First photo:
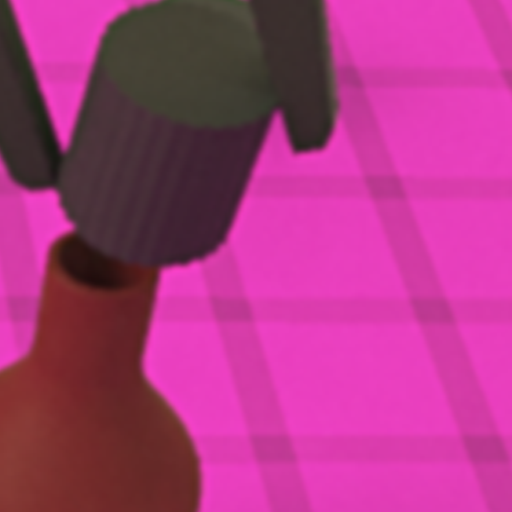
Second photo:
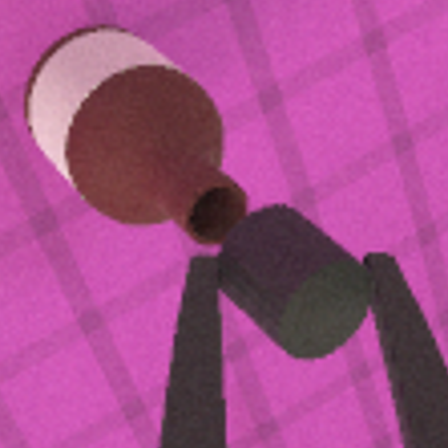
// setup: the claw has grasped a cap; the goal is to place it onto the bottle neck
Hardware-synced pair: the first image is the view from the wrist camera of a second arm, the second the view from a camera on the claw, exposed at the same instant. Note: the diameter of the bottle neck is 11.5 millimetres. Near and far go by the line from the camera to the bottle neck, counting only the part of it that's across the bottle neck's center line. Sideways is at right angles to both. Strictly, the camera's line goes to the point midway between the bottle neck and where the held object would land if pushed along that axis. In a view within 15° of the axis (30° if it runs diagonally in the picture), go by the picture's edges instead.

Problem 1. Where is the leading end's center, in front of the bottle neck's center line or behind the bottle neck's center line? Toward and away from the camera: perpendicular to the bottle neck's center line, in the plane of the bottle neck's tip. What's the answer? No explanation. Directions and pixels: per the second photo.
Behind
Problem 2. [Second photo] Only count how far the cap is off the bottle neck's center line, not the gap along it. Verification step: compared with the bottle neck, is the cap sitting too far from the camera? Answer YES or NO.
YES
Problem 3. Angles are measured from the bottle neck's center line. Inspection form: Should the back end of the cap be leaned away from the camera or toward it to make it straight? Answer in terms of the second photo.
The back end should be leaned 8.2° toward the camera.
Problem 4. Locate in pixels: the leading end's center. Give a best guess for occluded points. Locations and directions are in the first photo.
[144, 203]
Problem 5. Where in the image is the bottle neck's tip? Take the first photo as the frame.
[104, 259]
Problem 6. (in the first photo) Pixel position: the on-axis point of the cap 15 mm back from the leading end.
[185, 83]
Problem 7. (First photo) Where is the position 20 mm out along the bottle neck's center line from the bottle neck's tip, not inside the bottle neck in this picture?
[135, 89]
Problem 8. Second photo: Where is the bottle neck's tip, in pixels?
[217, 213]
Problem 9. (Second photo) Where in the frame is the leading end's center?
[261, 253]
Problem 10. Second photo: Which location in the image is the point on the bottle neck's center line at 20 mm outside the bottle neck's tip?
[276, 269]
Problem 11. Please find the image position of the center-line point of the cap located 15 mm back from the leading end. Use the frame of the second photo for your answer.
[318, 302]
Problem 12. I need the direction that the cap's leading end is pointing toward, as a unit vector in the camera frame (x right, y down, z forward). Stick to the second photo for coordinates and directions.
[-0.49, -0.40, 0.77]
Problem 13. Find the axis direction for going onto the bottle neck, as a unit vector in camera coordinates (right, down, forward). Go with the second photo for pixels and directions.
[-0.39, -0.34, 0.86]
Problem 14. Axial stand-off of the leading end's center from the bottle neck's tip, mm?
9.7 mm
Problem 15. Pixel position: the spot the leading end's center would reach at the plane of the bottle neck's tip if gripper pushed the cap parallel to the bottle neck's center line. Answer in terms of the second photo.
[233, 226]
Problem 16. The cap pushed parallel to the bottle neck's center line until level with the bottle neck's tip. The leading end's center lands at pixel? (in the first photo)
[128, 284]
